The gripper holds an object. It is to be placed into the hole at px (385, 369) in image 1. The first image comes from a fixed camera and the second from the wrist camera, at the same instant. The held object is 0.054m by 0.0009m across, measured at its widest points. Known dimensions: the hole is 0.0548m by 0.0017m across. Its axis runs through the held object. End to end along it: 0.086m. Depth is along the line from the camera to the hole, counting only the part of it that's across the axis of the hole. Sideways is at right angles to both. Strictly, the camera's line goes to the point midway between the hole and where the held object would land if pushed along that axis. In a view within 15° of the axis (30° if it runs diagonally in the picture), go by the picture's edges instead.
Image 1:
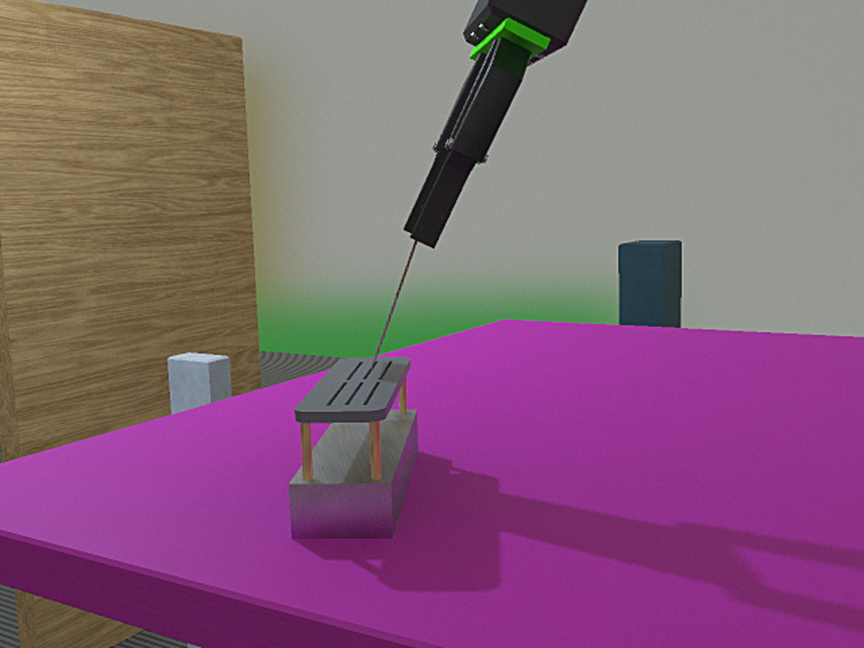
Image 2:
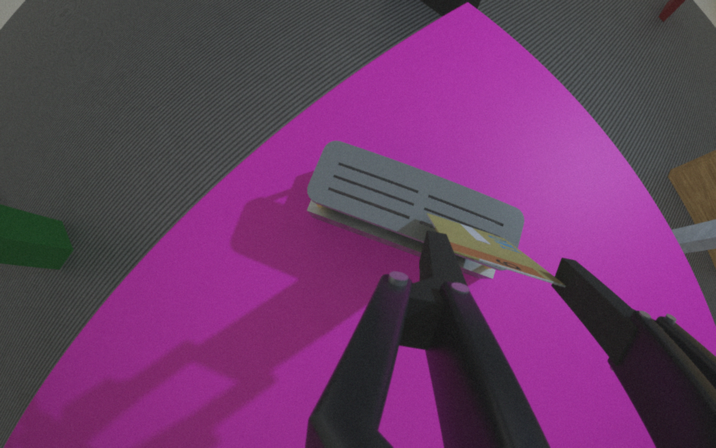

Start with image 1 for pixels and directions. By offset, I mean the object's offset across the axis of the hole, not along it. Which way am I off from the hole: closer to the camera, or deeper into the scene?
Deeper into the scene.
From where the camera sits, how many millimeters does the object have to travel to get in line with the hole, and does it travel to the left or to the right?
6 mm, to the right
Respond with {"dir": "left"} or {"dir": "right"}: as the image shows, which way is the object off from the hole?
{"dir": "left"}
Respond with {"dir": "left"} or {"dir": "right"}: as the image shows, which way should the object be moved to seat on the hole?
{"dir": "right"}
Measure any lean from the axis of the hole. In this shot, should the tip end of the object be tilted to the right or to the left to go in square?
It should be tilted to the right.
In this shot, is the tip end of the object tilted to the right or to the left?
It's tilted to the left.
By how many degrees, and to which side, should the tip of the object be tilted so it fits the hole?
21° to the right
